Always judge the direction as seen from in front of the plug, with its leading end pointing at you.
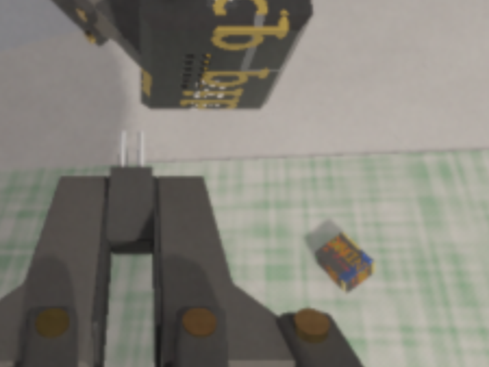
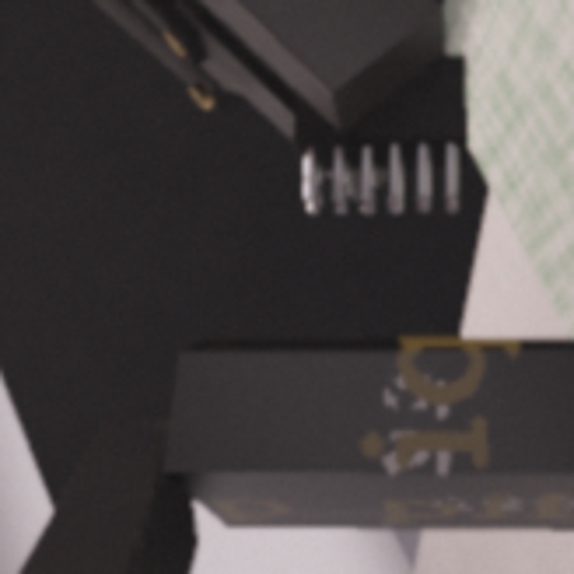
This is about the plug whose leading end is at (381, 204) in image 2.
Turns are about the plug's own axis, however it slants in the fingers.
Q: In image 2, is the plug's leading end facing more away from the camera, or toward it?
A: toward
